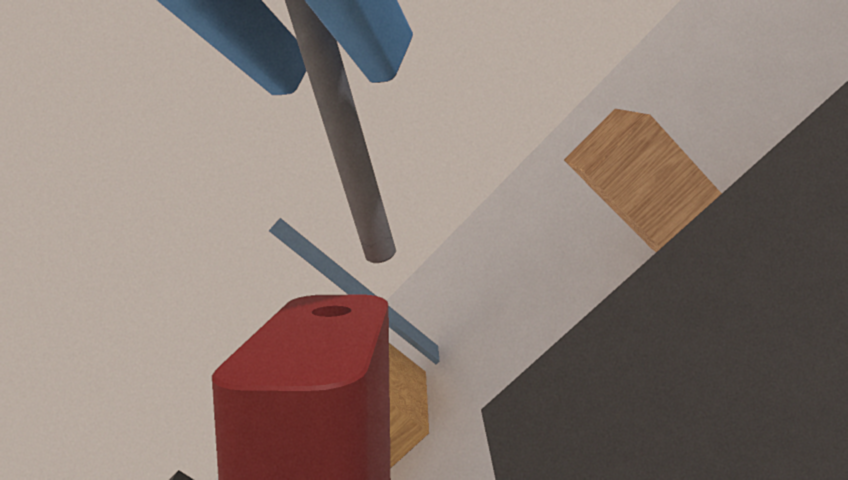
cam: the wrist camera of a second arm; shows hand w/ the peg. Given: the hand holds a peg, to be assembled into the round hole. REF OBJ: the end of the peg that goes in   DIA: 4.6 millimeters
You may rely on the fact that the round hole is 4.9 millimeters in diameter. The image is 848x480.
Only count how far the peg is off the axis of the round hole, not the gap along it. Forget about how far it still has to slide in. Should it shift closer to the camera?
Yes
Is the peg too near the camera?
No
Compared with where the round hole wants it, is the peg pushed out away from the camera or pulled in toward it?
Pushed out
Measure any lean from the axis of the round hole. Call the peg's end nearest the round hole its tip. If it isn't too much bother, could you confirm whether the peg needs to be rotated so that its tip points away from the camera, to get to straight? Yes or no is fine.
No
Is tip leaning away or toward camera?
away
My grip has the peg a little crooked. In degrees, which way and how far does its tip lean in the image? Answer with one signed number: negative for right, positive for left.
-15.1°
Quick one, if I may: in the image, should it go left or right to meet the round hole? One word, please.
left
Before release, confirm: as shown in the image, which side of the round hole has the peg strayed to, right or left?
Right
